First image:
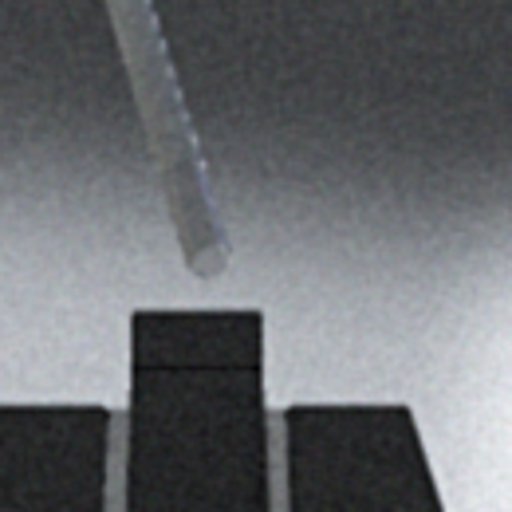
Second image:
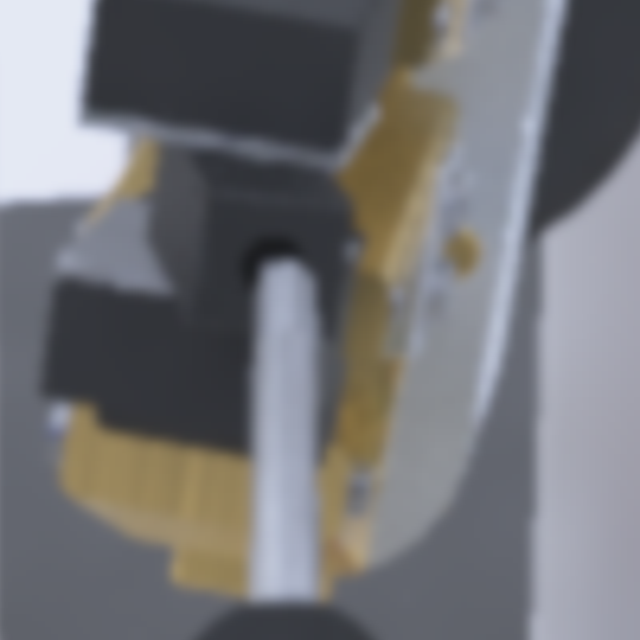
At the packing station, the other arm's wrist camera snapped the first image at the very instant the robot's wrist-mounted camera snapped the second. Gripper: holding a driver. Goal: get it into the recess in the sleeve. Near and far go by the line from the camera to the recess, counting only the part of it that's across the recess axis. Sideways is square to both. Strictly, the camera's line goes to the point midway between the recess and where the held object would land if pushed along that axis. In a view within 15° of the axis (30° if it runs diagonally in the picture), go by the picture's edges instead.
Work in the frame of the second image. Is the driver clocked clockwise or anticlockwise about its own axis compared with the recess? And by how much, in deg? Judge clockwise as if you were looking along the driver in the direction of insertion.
Anticlockwise, 20.0 degrees

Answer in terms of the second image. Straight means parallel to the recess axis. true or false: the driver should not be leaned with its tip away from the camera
false

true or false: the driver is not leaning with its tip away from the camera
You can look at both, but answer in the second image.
true

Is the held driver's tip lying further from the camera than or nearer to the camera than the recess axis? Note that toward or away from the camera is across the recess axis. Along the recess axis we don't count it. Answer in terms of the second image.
Nearer
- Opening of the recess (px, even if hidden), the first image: (196, 349)
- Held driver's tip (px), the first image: (211, 263)
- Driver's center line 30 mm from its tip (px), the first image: (140, 37)
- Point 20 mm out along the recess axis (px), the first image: (196, 152)
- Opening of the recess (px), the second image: (272, 266)
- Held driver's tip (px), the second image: (285, 285)
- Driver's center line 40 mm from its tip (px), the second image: (285, 611)
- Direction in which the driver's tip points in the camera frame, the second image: [-0.02, -0.50, 0.86]
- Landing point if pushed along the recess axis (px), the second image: (263, 249)
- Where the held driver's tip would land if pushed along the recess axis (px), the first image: (211, 356)
